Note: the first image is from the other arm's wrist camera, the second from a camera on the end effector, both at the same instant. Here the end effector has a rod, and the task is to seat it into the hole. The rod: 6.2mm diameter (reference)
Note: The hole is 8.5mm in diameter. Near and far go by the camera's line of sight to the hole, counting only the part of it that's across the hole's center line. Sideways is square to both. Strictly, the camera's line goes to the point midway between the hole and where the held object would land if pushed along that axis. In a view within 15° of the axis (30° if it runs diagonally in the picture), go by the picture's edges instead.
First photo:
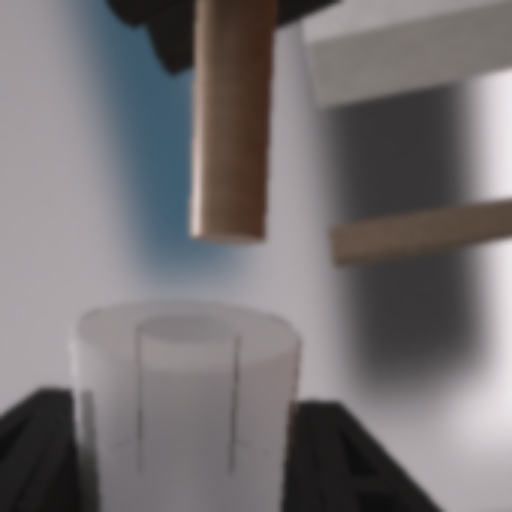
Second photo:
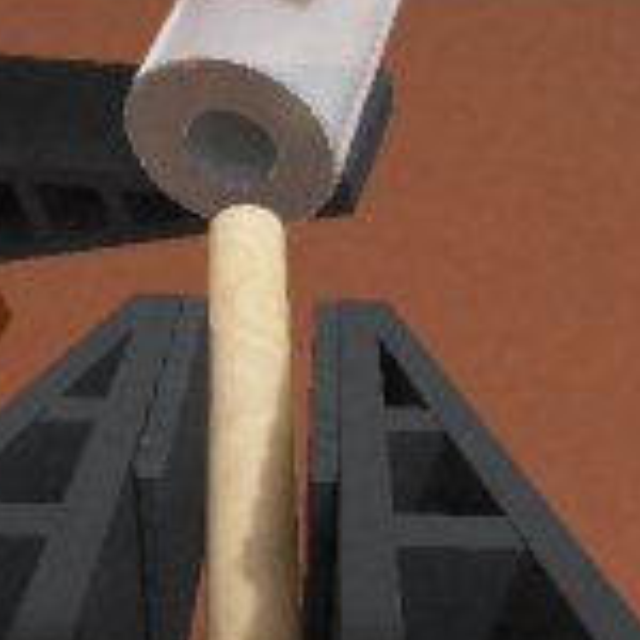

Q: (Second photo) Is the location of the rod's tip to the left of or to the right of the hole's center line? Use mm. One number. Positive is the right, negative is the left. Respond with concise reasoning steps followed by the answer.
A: Tip at (246, 234), hole at (230, 150)
Gap along the axis ≈ 6.8 mm
Pushed straight in, it lands at (268, 179)
Its miss has a component of 46.2 px to the right
Scale that way ≈ 11.74 px/mm
Offset = 46.2 / 11.74 = 3.9 mm
Answer: 3.9
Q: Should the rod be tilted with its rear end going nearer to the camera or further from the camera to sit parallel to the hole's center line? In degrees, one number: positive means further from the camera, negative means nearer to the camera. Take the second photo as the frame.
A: 9
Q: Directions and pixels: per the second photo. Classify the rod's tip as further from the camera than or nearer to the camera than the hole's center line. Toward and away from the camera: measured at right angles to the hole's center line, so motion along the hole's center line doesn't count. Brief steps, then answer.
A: The second photo: tip at (246, 234), hole at (230, 150)
The first photo: tip at (228, 239), hole at (188, 328)
Let g be the gap along the axis, d the offset away from the second photo's camera, and s the offset to the right in the second photo
s ≈ 3.9 mm
In the second photo it looks 5.6 mm out along the axis: 0.7 g + 0.71 d - 0.02 s = 5.6
In the first photo it looks 7.3 mm out along the axis: 0.96 g - 0.15 d + 0.24 s = 7.3
Solving: g = 6.8 mm, d = 1.3 mm
Answer: Further
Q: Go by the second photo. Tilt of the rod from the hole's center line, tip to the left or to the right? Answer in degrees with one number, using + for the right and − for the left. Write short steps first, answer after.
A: Tip at (246, 234)
30 mm back along its center line: (252, 543)
If it were straight, that would be at (123, 544)
The difference has a component of 114.9 px to the right
At about 14.95 px/mm, that's 114.9 / 14.95 = 7.7 mm
Its rear end leans asin(7.7 / 30) = 15° that way, so its tip points to the left
Answer: -15
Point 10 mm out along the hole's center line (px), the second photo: (194, 232)
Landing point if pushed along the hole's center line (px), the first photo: (225, 320)
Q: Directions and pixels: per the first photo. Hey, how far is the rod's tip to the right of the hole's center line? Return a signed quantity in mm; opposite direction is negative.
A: 3.1
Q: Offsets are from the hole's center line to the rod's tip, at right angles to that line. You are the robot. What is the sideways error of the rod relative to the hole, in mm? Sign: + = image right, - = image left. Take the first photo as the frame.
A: +3.1 mm
